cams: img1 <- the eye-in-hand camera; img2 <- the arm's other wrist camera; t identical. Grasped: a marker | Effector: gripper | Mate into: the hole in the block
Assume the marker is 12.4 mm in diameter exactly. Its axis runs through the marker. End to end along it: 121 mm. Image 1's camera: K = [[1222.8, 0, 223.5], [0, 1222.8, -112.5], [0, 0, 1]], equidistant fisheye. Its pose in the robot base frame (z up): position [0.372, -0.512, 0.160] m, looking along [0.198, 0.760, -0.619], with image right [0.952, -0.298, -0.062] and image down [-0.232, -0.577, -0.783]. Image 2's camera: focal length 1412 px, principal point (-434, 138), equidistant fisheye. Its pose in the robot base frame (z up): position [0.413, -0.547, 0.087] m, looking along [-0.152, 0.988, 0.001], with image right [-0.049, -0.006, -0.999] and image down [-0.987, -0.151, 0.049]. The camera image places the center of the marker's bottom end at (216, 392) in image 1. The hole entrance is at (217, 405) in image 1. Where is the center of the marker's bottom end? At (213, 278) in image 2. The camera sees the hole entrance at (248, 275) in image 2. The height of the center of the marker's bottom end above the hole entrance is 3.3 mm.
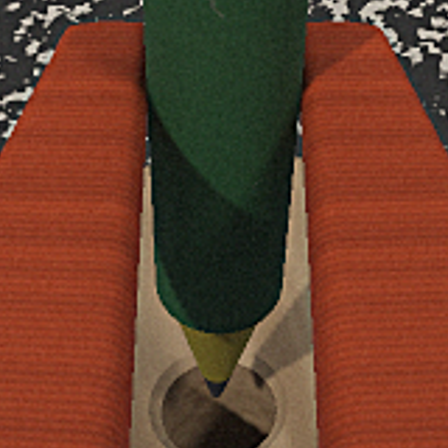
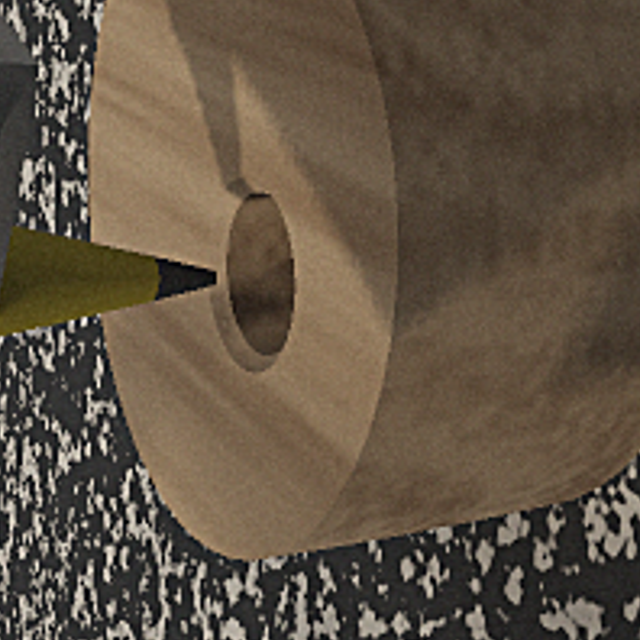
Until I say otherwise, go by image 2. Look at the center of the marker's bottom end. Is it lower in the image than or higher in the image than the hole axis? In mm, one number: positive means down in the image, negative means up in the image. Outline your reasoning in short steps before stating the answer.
Leading end at (213, 278), hole at (248, 275)
Gap along the axis ≈ 3.3 mm
Pushed straight in, it lands at (248, 274)
Its miss has a component of 0.2 px up in the image
Scale that way ≈ 12.34 px/mm
Offset = 0.2 / 12.34 = 0.0 mm
Final answer: 0.0
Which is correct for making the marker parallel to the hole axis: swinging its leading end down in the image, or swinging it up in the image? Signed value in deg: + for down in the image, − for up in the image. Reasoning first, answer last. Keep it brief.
Leading end at (213, 278)
10 mm back along its center line: (102, 279)
If it were straight, that would be at (101, 287)
The difference has a component of 8.2 px up in the image
At about 12.78 px/mm, that's 8.2 / 12.78 = 0.6 mm
Its back end leans asin(0.6 / 10) = 3° that way, so its leading end points down in the image
Final answer: -3
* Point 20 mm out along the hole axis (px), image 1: (205, 316)
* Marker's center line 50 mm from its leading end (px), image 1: (223, 102)
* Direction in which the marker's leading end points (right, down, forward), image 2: [1.00, 0.02, 0.03]
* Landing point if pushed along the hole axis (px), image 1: (218, 405)
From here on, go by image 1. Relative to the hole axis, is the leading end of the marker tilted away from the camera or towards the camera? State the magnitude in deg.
Away, 1°
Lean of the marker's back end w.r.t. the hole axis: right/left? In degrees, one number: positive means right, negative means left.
+4
